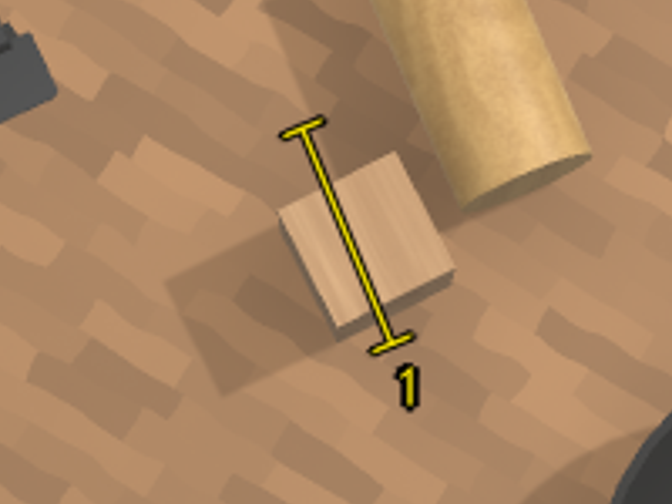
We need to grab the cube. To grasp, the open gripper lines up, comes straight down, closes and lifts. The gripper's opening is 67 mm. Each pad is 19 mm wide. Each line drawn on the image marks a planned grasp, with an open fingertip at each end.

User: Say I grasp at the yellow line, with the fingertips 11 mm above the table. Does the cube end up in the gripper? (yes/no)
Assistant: yes
